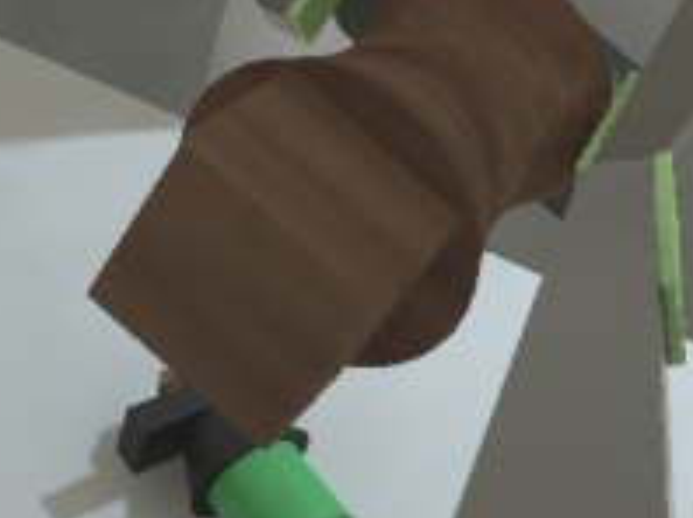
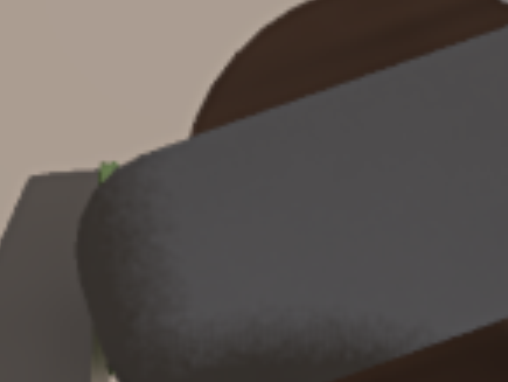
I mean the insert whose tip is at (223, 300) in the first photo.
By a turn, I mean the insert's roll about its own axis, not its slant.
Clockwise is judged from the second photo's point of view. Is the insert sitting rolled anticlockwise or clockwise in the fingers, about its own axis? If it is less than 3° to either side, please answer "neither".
Anticlockwise
